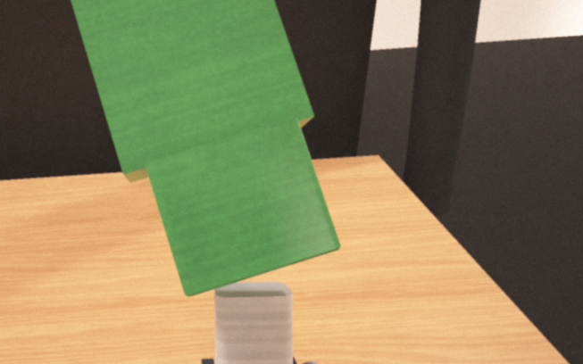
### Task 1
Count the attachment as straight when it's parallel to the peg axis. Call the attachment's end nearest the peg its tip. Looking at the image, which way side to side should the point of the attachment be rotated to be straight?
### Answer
Left
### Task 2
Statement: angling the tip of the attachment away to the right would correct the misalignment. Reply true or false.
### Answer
false
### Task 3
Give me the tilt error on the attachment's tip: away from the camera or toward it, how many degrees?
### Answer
Toward the camera, 9°
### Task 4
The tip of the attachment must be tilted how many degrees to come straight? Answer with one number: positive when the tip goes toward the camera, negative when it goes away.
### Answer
-9°
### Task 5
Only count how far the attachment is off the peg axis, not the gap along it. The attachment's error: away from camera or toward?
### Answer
Toward the camera.
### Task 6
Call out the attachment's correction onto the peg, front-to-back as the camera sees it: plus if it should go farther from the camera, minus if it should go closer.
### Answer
+8.8 mm
